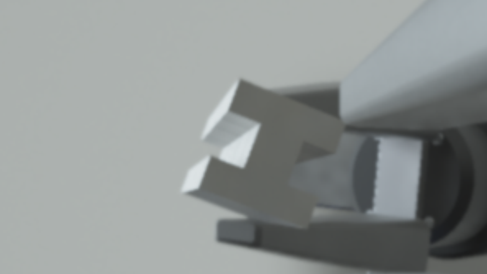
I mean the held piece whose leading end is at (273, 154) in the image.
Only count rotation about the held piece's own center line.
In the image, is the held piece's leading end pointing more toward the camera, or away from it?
toward
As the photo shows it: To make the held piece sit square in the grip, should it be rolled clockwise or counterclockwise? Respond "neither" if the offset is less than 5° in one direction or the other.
counterclockwise
